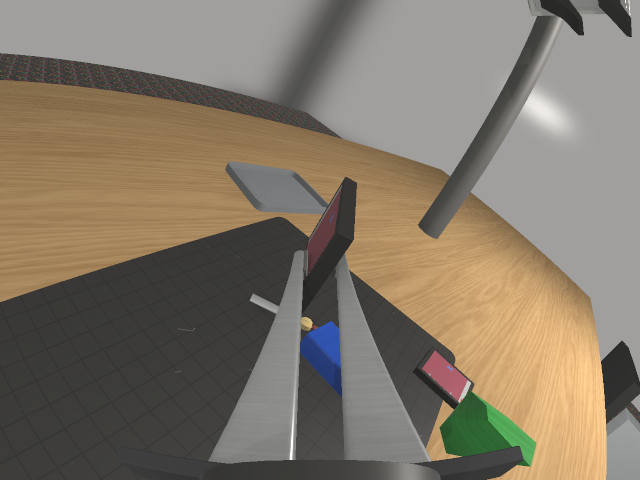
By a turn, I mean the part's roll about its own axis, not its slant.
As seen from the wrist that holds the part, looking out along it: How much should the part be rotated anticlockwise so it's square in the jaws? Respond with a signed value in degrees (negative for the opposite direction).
27
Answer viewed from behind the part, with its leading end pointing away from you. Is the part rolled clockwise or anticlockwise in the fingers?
Clockwise
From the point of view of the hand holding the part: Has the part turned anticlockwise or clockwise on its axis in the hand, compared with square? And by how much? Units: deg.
Clockwise, 27°
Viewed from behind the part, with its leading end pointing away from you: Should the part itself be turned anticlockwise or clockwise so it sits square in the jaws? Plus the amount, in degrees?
Anticlockwise, 27°
